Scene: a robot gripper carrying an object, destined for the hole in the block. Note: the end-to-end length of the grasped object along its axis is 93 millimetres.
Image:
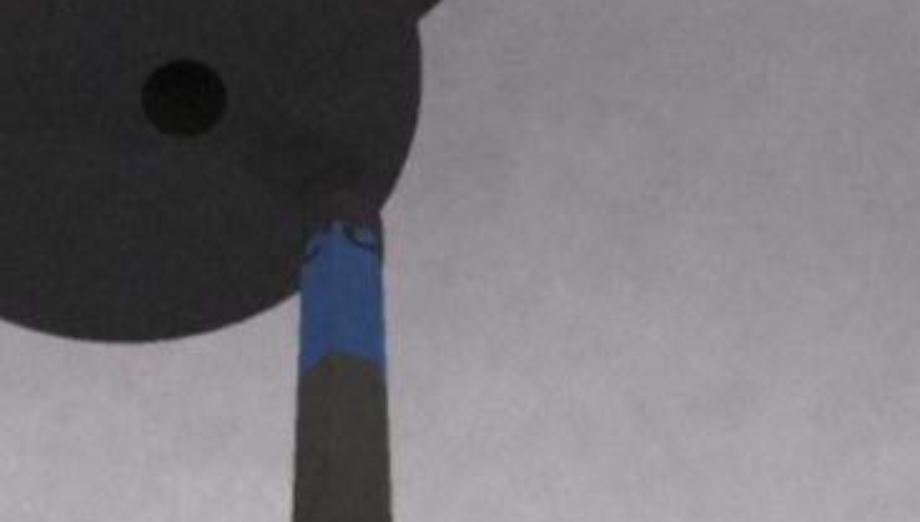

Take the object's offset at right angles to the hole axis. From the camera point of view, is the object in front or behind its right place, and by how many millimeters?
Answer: Behind, 13.0 mm
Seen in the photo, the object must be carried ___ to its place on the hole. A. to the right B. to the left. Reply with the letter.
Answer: B
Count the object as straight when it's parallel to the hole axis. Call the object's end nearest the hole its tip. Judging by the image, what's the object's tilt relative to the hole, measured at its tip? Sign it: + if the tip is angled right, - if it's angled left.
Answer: 5°
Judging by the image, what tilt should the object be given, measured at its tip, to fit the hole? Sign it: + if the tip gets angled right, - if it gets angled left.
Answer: -5°
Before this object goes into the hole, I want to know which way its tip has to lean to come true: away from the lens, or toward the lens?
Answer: Toward the lens
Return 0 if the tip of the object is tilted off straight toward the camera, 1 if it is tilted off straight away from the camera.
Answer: 1
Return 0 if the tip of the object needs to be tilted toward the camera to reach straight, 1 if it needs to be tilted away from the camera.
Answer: 0
